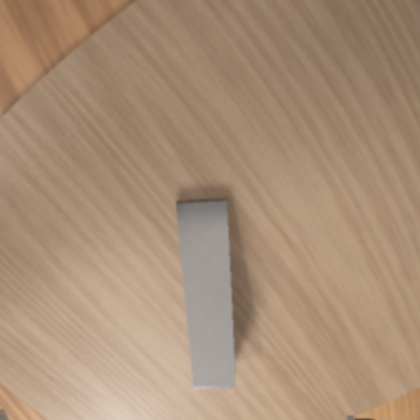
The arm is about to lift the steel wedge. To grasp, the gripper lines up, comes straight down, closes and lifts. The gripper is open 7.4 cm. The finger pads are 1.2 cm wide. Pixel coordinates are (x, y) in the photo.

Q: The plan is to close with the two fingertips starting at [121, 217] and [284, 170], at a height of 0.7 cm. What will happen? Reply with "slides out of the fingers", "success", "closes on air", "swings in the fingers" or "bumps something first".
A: closes on air
